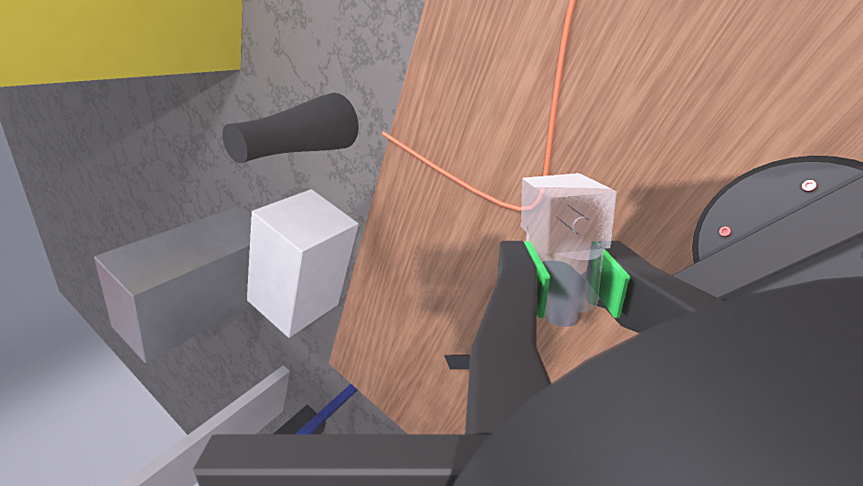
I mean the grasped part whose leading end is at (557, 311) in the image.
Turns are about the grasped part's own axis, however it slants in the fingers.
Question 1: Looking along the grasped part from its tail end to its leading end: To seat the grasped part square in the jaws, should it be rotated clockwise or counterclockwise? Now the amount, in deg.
5° clockwise
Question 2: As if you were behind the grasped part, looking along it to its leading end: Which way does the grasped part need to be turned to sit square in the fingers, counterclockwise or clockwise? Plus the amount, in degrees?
5° clockwise
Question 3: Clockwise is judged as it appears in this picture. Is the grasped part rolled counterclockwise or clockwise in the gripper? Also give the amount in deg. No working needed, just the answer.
5° counterclockwise
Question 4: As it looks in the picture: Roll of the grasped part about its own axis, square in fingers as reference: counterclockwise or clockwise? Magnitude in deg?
5° counterclockwise
